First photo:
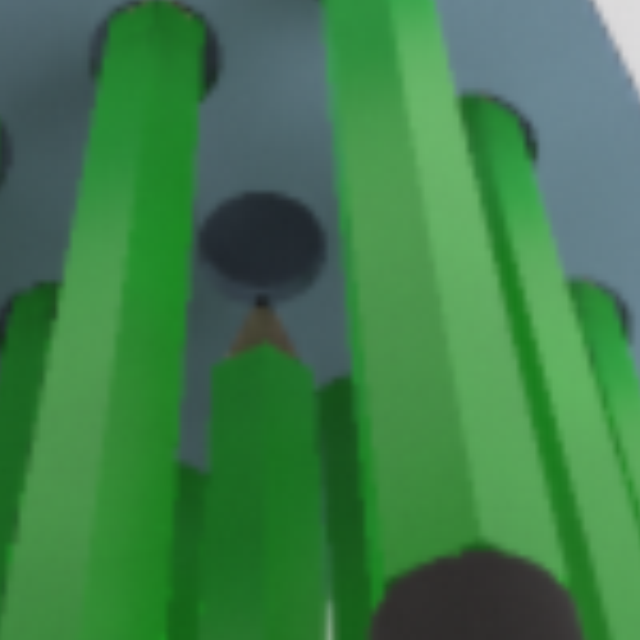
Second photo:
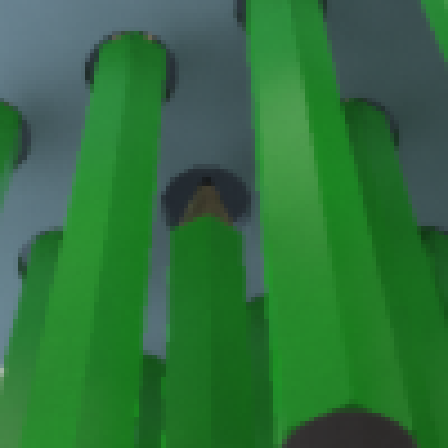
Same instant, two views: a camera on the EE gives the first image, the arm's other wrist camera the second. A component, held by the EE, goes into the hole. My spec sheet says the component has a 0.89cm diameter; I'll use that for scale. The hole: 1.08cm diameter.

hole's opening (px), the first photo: (261, 249)
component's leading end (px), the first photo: (262, 299)
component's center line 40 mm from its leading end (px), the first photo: (261, 525)
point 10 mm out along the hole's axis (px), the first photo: (262, 299)
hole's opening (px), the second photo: (206, 206)
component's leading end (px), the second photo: (205, 179)
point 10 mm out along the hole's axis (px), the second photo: (206, 240)
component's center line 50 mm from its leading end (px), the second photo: (206, 402)
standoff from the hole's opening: 1.4 mm
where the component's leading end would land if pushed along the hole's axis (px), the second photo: (206, 175)
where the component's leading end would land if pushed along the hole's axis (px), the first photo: (262, 292)
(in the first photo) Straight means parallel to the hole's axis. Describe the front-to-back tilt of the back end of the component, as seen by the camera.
Leaning toward the camera
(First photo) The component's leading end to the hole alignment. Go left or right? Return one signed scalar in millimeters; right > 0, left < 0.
0.0
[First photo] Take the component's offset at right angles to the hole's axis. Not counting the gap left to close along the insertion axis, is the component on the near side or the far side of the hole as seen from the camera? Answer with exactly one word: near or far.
far
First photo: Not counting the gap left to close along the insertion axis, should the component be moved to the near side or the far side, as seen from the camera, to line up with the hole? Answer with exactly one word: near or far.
near
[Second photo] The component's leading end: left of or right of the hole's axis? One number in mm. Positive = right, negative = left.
-0.1
